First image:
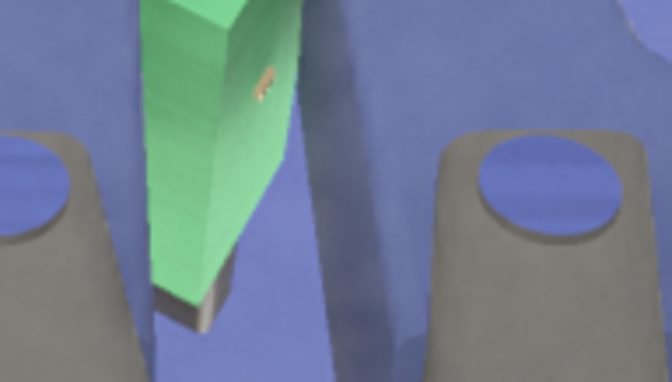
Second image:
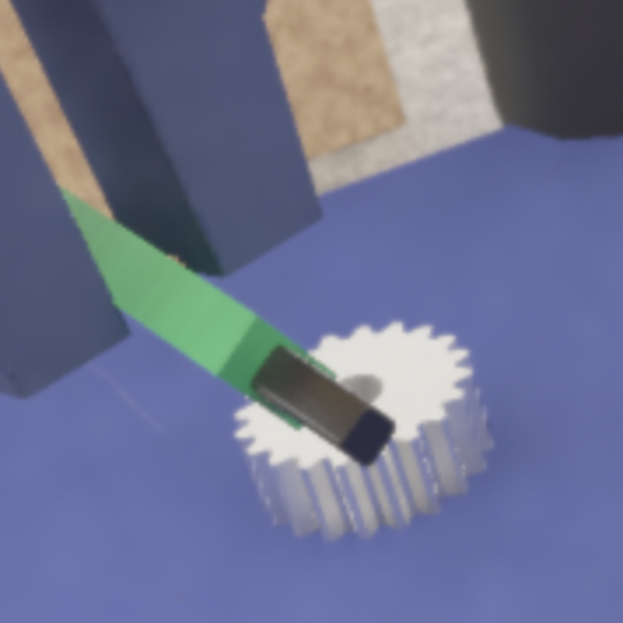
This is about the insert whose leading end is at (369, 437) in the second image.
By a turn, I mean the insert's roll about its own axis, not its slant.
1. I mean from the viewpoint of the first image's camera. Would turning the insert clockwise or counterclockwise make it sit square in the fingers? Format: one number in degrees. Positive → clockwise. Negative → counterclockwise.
-30
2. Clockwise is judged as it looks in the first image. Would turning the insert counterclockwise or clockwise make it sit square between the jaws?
counterclockwise
